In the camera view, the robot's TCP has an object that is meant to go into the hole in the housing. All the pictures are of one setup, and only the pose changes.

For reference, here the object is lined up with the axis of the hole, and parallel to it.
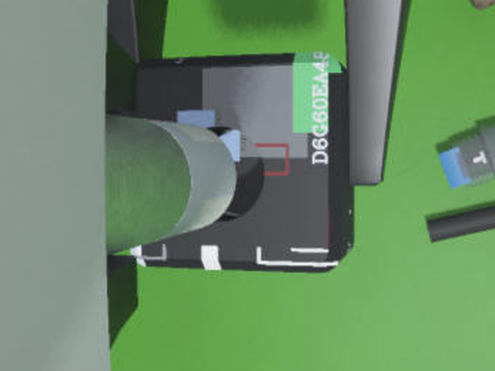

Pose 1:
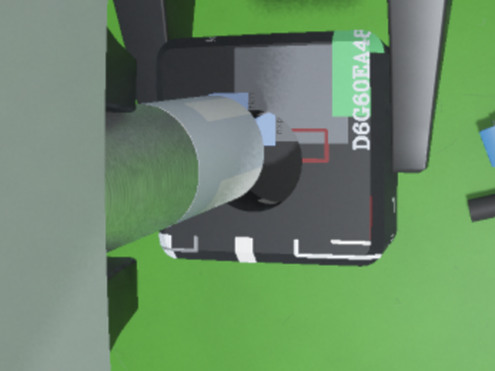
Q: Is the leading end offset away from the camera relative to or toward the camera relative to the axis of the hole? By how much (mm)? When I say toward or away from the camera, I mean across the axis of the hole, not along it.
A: Away, 2.5 mm
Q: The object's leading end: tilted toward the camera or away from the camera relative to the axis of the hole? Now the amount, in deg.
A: Toward, 7.2°
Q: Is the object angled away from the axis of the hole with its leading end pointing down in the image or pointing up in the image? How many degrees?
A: Up, 4.3°

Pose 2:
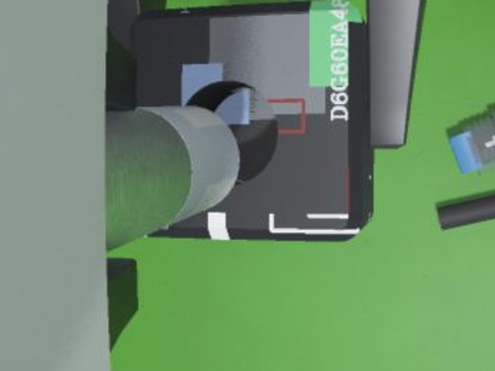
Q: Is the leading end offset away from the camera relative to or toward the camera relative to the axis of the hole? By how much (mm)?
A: Away, 4.6 mm
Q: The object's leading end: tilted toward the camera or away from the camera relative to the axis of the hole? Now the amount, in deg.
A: Toward, 0.9°
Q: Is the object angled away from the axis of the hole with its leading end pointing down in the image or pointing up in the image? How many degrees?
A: Up, 4.1°

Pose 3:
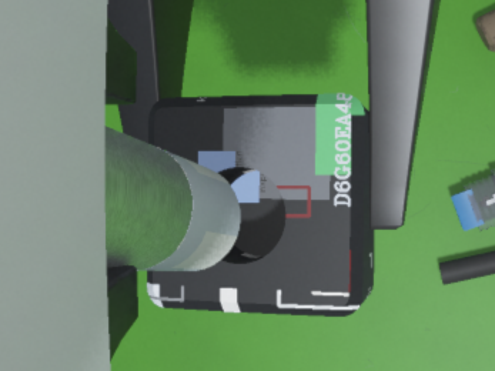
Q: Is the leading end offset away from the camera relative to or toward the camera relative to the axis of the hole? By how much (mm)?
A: Away, 3.4 mm
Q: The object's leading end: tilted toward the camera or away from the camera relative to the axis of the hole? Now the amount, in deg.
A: Toward, 0.4°
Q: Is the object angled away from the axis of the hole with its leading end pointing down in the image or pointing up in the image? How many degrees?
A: Down, 5.9°

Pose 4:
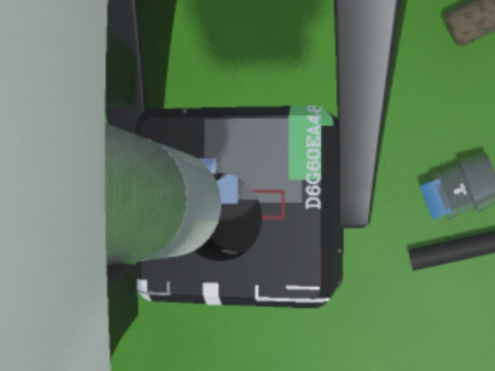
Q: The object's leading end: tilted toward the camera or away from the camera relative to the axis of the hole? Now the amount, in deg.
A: Away, 3.9°
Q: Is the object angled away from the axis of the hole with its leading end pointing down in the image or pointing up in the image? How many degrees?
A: Down, 3.3°
